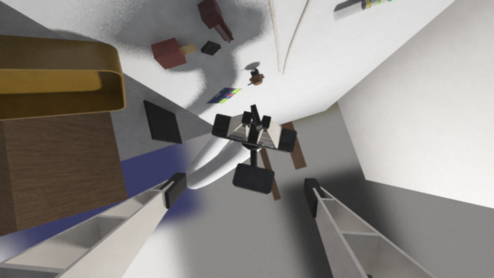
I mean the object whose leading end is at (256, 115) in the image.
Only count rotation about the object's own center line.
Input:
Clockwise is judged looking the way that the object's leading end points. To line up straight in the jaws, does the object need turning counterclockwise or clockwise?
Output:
counterclockwise
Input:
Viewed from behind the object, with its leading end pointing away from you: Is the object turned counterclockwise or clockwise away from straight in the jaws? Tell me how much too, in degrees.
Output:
29° clockwise
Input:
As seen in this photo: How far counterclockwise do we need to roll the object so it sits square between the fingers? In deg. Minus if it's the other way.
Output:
-29
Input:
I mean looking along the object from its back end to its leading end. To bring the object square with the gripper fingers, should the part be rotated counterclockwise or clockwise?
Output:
counterclockwise
